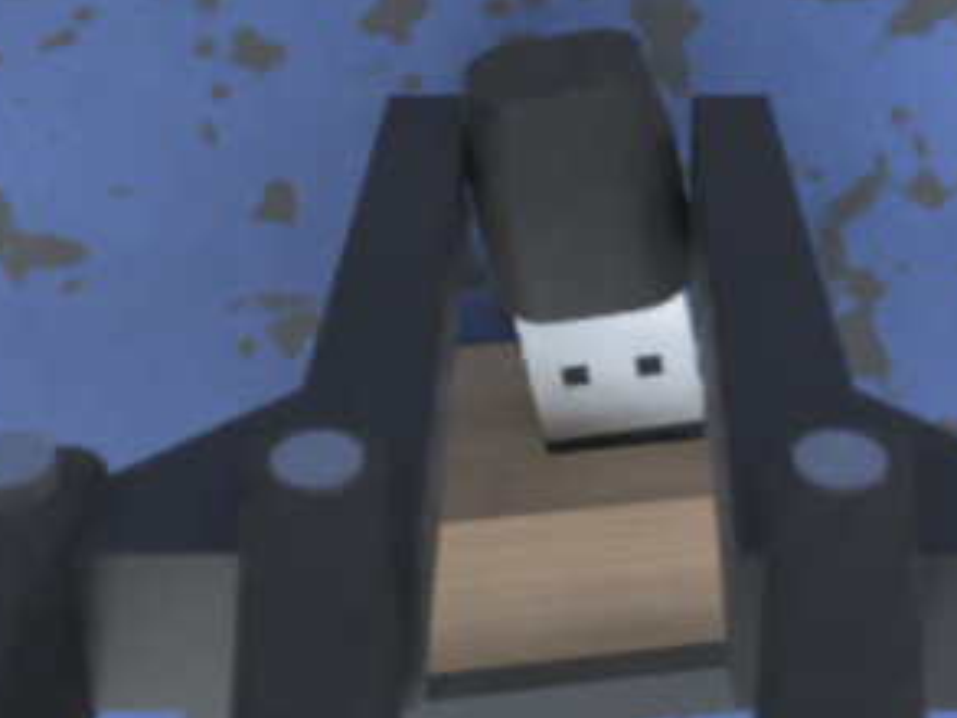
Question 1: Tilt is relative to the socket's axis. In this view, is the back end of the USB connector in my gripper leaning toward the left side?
Yes
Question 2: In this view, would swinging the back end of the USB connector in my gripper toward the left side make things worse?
Yes
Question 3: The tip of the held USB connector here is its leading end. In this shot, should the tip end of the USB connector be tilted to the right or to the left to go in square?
It should be tilted to the left.
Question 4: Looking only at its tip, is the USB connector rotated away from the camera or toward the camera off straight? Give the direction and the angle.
Away from the camera, 3°
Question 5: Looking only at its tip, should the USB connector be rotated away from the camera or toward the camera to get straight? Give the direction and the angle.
Toward the camera, 3°
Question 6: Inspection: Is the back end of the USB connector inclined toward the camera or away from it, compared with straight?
The back end is inclined 3° toward the camera.
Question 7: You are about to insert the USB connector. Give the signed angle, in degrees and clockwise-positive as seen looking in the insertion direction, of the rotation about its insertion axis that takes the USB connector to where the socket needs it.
-9°
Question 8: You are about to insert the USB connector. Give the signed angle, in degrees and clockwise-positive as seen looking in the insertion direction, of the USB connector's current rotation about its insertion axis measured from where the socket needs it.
+9°
